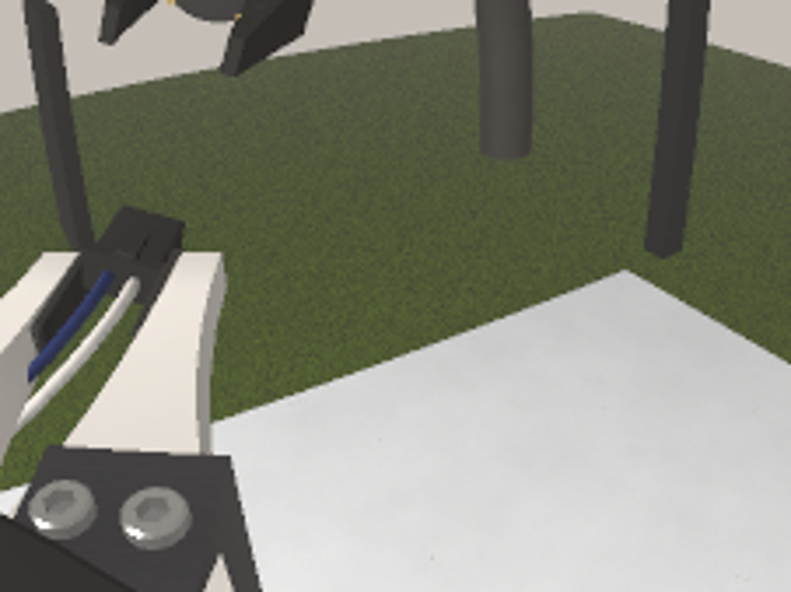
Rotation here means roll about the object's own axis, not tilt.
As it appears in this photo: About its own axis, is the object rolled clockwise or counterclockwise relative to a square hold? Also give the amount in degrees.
Clockwise, 18°
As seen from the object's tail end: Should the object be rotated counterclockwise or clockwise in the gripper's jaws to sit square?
Counterclockwise
